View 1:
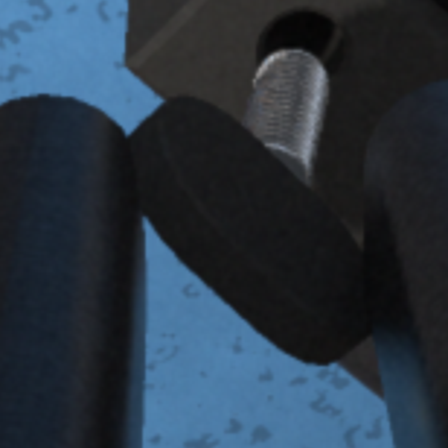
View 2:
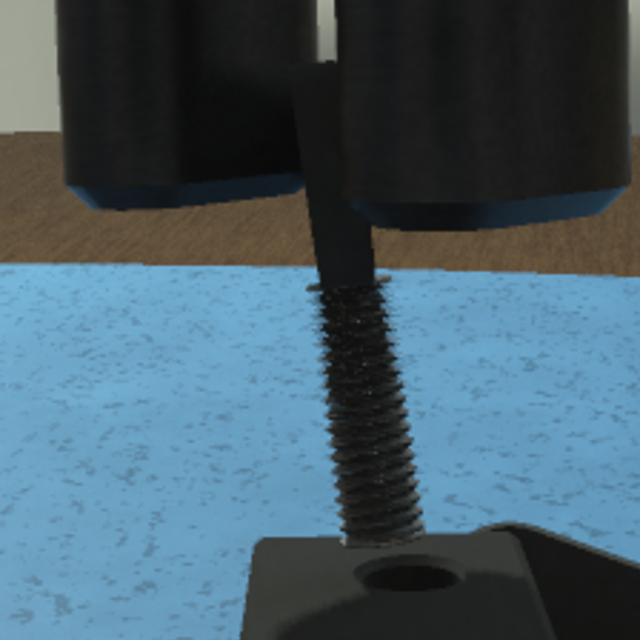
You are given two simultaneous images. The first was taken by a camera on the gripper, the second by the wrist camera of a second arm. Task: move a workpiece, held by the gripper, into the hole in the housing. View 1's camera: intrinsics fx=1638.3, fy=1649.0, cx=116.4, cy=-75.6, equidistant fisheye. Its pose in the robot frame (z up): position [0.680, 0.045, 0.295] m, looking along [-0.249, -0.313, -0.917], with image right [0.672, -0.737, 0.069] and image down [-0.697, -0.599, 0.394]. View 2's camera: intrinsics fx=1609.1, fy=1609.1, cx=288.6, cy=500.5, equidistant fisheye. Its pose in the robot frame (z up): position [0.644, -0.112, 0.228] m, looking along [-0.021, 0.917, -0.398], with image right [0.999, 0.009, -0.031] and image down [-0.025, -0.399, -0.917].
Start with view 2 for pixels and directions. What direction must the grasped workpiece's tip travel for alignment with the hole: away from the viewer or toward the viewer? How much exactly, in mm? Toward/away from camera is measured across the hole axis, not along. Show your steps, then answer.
View 2: tip at (383, 539), hole at (411, 572)
View 1: tip at (293, 82), hole at (304, 52)
Let g be the gap along the axis, d the offset away from view 2's camera, and s the offset to the right in view 2
s ≈ -1.8 mm
In view 2 it looks 2.2 mm out along the axis: 0.95 g + 0.32 d = 2.2
In view 1 it looks 2.1 mm out along the axis: 0.39 g - 0.77 d - 0.5 s = 2.1
Solving: g = 2.4 mm, d = -0.3 mm
So: 0.3 mm away

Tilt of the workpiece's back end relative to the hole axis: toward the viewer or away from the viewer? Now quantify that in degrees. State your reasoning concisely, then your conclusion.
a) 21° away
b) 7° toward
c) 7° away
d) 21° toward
If it were straight, the workpiece would be seen about 73° from end-on
It's seen about 80° from end-on
Its back end leans 80 - 73 = 7° away from the viewer, so its tip points toward the viewer
So: c

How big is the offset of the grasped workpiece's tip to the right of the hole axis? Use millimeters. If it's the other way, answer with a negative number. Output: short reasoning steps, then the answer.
Tip at (383, 539), hole at (411, 572)
Gap along the axis ≈ 2.4 mm
Pushed straight in, it lands at (384, 574)
Its miss has a component of 27.1 px to the left
Scale that way ≈ 14.69 px/mm
Offset = 27.1 / 14.69 = 1.8 mm
So: -1.8
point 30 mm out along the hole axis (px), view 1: (338, 232)
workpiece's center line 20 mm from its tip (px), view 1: (264, 197)
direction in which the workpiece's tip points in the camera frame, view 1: [0.20, -0.31, 0.93]
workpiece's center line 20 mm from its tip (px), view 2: (343, 244)
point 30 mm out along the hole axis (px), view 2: (403, 126)
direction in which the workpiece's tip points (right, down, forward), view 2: [0.14, 0.98, 0.15]
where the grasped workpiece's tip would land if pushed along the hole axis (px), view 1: (290, 70)
